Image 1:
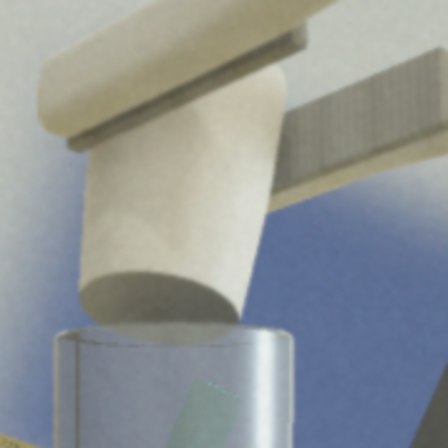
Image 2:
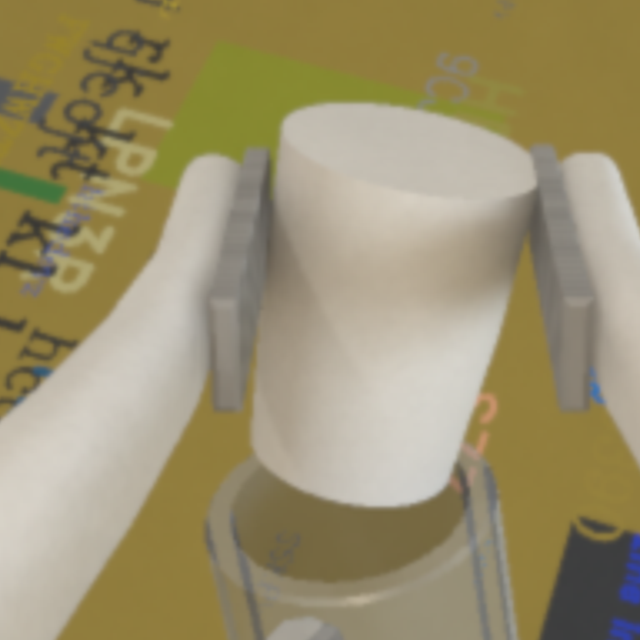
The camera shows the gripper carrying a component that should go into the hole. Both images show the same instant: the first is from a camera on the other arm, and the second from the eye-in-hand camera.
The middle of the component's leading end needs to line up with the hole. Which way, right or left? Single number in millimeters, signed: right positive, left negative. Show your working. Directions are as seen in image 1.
Leading end at [158, 309], hole at [173, 336]
Gap along the axis ≈ 2.7 mm
Pushed straight in, it lands at [158, 338]
Its miss has a component of 14.6 px left
Scale that way ≈ 10.78 px/mm
Offset = 14.6 / 10.78 = 1.4 mm
So: +1.4
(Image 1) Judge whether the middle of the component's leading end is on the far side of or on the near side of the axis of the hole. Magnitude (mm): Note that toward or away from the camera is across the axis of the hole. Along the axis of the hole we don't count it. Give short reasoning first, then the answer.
Image 1: leading end at [158, 309], hole at [173, 336]
Image 2: leading end at [351, 452], hole at [349, 501]
Let g be the gap along the axis, d the offset away from image 1's camera, and s the offset to the right in image 1
s ≈ -1.4 mm
In image 1 it looks 2.4 mm out along the axis: 0.99 g - 0.11 d = 2.4
In image 2 it looks 0.8 mm across the axis (right is positive): 0.79 d + 0.61 s = 0.8
Solving: g = 2.7 mm, d = 2.1 mm
So: Far side, 2.1 mm
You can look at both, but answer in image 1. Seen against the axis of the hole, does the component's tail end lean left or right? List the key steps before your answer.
Leading end at [158, 309]
20 mm back along its center line: [186, 123]
If it were straight, that would be at [159, 92]
The difference has a component of 27.2 px right
At about 10.52 px/mm, that's 27.2 / 10.52 = 2.6 mm
Its tail end leans asin(2.6 / 20) = 7° that way, so its leading end points left
So: Right
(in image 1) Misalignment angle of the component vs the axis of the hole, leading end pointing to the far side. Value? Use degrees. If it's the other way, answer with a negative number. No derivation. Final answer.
-19
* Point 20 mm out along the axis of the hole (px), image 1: [174, 115]
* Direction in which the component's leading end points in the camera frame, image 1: [-0.14, 0.95, -0.27]
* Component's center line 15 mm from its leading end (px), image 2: [387, 269]
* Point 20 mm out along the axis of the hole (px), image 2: [307, 270]
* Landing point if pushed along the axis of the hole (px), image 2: [356, 481]
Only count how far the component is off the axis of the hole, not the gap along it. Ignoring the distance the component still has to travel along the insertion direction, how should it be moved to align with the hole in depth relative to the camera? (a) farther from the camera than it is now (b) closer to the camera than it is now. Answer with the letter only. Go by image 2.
b
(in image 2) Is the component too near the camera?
No
